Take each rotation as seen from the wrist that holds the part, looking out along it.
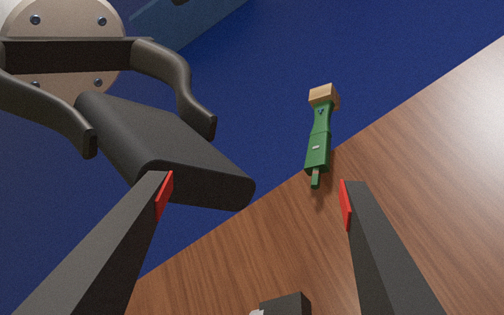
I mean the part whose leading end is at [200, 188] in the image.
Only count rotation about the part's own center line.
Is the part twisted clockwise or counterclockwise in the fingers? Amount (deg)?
counterclockwise, 18°
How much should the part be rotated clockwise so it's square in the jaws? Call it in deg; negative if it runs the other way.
18
